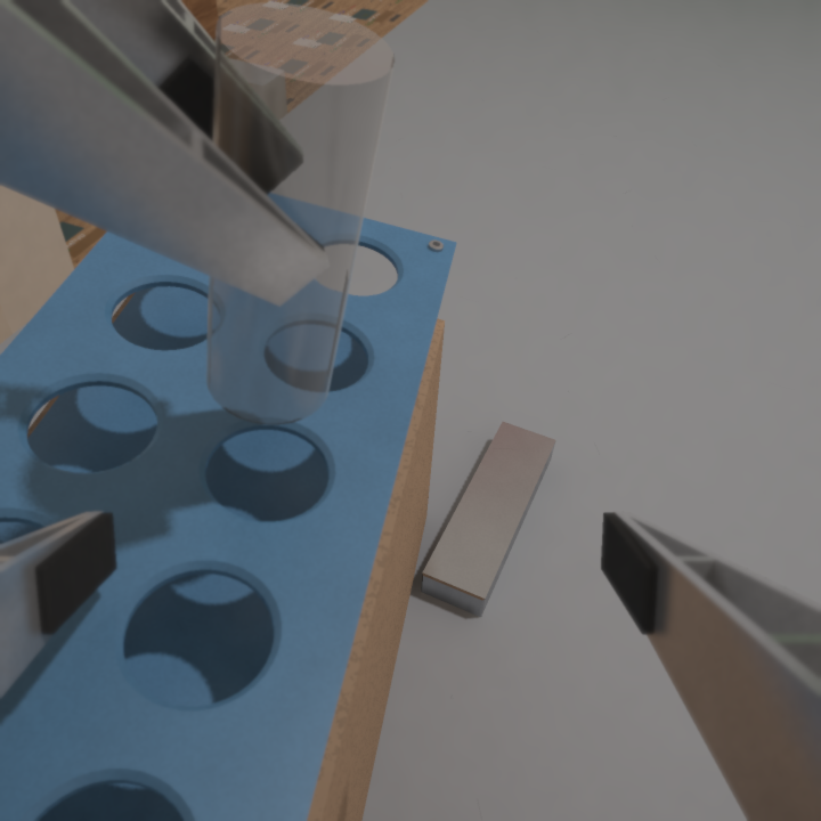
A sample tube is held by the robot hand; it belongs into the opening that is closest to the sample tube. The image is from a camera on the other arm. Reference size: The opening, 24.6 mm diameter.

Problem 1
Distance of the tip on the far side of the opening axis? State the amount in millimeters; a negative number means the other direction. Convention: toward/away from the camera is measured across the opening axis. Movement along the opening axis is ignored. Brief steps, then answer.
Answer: Tip at (268, 382), opening at (268, 467)
Gap along the axis ≈ 18.9 mm
Pushed straight in, it lands at (264, 446)
Its miss has a component of 20.4 px away from the camera
Scale that way ≈ 3.84 px/mm
Offset = 20.4 / 3.84 = 5.3 mm
So: 5.3
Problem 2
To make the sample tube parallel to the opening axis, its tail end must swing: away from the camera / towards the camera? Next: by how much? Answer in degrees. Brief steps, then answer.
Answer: If it were straight, the sample tube would be seen about 44° from end-on
It's seen about 44° from end-on
Its tail end leans 44 - 44 = 0°
So: 0°
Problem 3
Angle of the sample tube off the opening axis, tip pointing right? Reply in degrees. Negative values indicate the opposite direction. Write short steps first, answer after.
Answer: Tip at (268, 382)
50 mm back along its center line: (296, 136)
If it were straight, that would be at (284, 133)
The difference has a component of 12.1 px right
At about 7.25 px/mm, that's 12.1 / 7.25 = 1.7 mm
Its tail end leans asin(1.7 / 50) = 2° that way, so its tip points left
So: -2
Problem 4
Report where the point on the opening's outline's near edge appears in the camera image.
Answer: (265, 518)
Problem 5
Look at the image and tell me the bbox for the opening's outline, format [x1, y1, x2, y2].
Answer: [205, 421, 329, 518]
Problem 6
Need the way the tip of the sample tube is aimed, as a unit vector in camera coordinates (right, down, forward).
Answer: [-0.21, 0.66, 0.72]
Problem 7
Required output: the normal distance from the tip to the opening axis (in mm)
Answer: 5.4 mm
